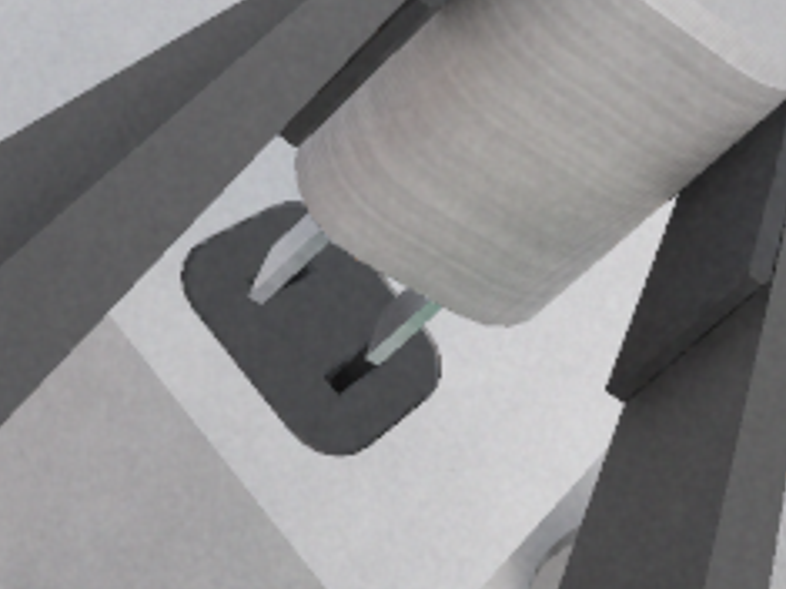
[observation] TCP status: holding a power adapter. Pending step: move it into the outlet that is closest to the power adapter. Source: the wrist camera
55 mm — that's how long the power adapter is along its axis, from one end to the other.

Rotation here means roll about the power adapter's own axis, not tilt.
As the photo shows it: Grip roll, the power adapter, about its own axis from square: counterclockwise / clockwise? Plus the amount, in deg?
counterclockwise, 11.1°
